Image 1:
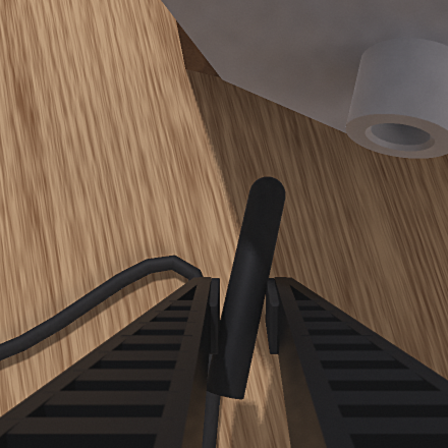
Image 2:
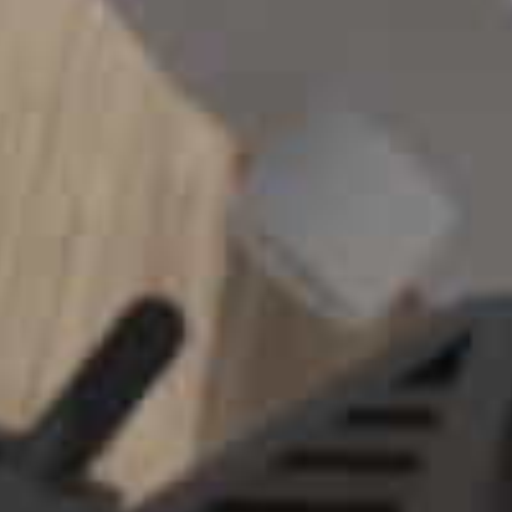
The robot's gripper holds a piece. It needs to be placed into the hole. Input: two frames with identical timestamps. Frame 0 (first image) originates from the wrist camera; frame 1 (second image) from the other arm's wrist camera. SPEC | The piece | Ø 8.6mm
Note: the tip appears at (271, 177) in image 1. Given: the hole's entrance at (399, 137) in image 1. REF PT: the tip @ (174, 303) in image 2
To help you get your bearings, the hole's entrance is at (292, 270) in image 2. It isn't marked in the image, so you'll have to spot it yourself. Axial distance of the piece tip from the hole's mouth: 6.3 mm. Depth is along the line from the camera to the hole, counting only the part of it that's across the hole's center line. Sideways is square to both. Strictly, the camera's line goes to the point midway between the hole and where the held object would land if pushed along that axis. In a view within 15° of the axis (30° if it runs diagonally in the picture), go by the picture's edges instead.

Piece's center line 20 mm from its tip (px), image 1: (253, 260)
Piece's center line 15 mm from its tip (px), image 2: (97, 400)
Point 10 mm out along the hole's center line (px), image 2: (233, 342)
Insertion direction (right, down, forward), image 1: [0.26, -0.93, 0.26]
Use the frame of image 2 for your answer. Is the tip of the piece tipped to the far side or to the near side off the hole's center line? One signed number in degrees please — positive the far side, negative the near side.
1
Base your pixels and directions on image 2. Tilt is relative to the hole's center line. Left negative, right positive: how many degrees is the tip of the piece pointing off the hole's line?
-2°
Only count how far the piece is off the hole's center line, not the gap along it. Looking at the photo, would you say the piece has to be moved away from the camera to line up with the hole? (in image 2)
No
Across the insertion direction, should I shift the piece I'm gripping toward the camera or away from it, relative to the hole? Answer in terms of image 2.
I should shift it toward the camera.
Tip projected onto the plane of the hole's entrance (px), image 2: (207, 263)
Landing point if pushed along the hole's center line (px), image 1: (277, 153)
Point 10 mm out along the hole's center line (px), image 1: (389, 187)
